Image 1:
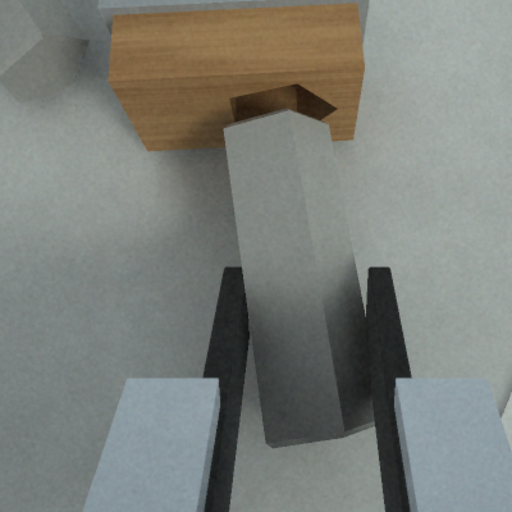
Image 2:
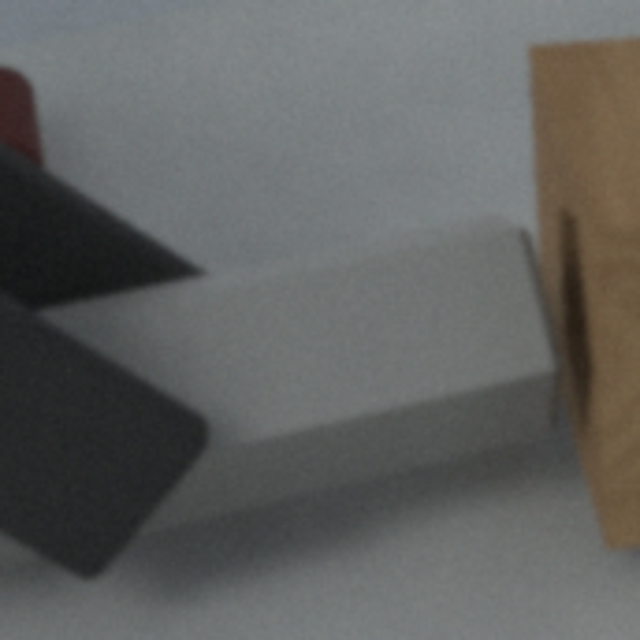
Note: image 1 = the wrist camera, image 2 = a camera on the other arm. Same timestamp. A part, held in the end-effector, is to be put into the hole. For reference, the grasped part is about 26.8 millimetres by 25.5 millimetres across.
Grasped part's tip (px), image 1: [272, 128]
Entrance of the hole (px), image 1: [280, 112]
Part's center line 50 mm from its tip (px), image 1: [305, 335]
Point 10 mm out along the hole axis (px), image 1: [281, 148]
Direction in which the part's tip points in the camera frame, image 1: [-0.17, -0.93, 0.33]
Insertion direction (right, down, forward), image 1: [-0.06, -0.91, 0.41]
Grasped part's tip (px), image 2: [536, 314]
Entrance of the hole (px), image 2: [575, 313]
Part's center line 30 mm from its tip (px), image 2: [274, 373]
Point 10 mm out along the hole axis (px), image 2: [487, 322]
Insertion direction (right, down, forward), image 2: [0.97, -0.09, 0.21]
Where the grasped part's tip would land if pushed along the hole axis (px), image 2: [572, 310]
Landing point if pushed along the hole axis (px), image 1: [271, 113]
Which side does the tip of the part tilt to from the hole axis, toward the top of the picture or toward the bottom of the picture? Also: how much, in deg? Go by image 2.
Up, 7°
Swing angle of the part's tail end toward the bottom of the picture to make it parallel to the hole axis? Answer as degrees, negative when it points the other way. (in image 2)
-7
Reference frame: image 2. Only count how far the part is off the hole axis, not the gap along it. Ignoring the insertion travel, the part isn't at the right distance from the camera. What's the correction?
Bring it closer to the camera.
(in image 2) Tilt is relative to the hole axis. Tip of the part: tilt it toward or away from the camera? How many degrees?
Toward, 3°
